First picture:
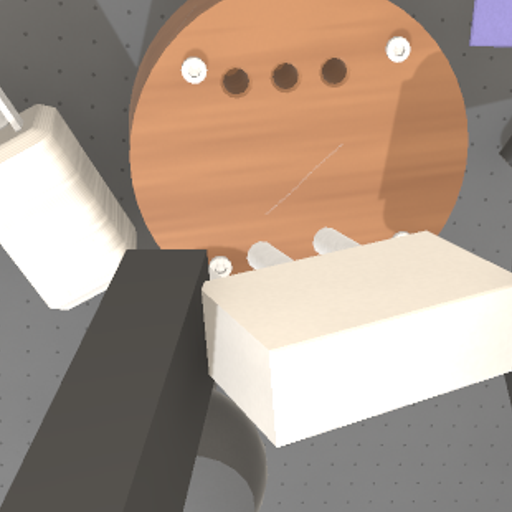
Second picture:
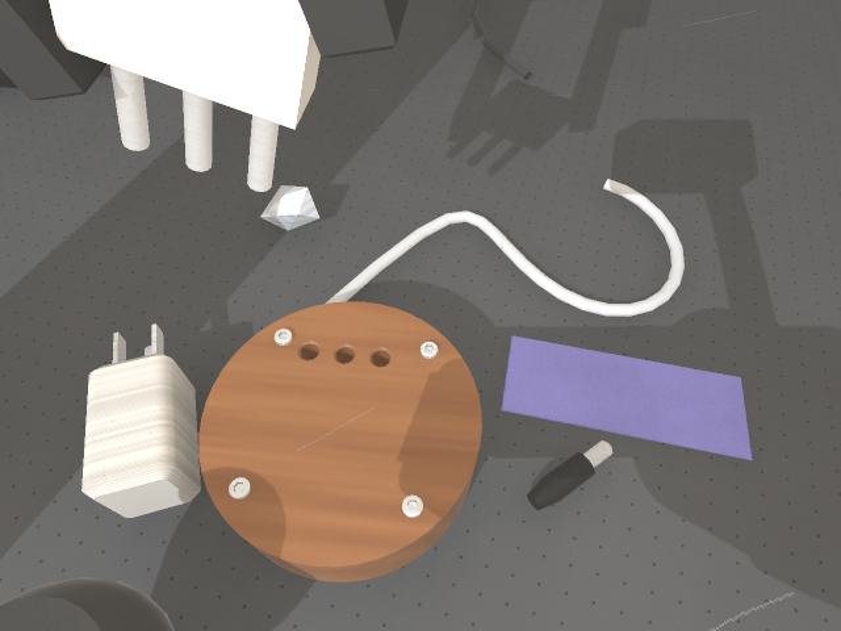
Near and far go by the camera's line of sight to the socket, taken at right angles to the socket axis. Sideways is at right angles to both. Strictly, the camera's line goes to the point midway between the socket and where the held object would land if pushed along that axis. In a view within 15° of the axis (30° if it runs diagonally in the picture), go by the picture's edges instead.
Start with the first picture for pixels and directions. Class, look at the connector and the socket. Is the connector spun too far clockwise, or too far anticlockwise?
clockwise
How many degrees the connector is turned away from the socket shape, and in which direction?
2.4° clockwise
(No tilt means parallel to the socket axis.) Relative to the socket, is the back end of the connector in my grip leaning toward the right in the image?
Yes
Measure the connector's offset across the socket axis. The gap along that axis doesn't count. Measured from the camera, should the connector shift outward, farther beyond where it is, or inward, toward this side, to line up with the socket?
Inward
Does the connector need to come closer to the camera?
Yes.
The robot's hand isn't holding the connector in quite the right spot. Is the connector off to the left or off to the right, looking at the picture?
It's off to the left.
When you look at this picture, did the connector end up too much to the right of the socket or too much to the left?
left
